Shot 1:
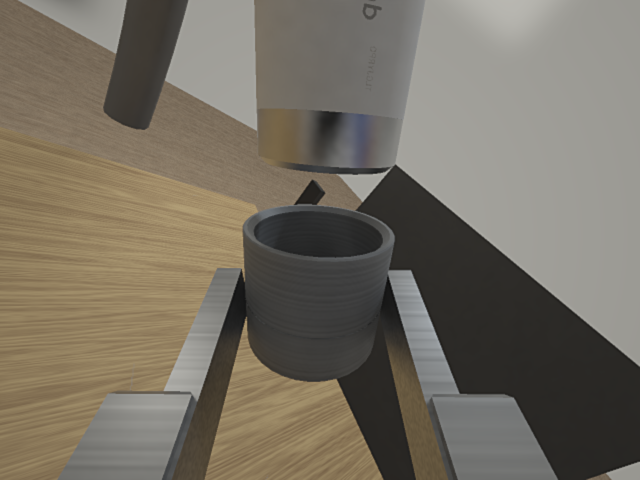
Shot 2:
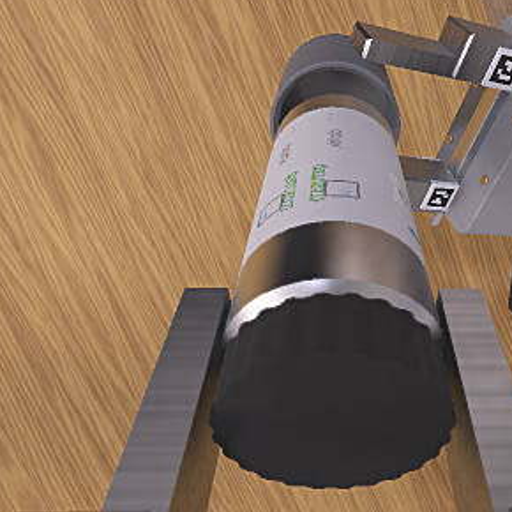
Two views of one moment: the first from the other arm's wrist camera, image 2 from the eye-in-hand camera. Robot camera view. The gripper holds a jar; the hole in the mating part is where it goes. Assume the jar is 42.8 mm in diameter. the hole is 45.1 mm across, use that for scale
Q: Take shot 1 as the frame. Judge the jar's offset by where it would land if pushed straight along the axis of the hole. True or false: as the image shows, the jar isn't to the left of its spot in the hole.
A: True
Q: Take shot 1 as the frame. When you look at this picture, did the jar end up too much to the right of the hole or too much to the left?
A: right
